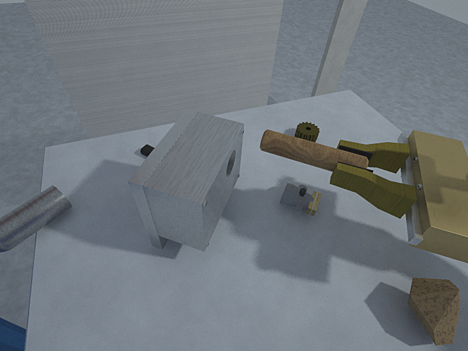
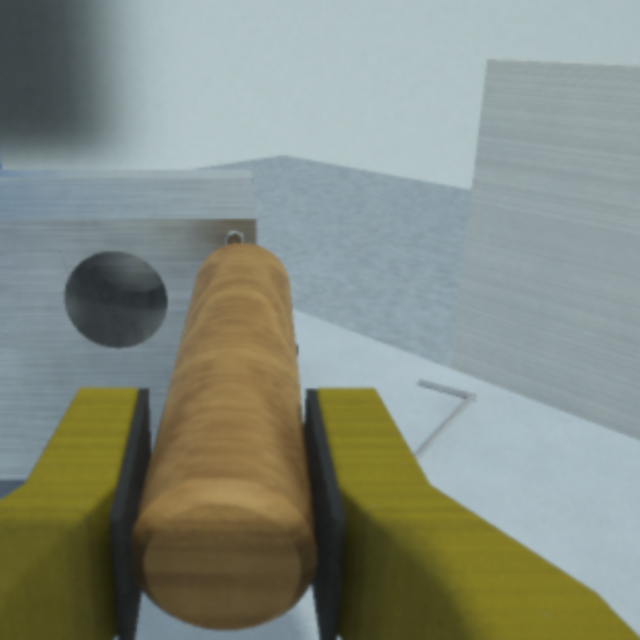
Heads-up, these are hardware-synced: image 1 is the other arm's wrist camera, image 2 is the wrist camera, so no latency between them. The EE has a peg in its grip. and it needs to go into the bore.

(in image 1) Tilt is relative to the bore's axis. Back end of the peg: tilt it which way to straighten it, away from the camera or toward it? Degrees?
Away from the camera, 2°
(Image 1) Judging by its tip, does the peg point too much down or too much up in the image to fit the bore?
up
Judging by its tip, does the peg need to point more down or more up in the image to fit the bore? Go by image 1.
down
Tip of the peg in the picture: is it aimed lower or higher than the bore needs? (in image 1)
higher
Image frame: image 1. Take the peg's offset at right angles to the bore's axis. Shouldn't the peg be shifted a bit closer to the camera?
Yes
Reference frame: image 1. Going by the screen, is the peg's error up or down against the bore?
The error is up on the screen.
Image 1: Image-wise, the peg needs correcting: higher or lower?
Lower
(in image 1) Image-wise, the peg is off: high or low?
High
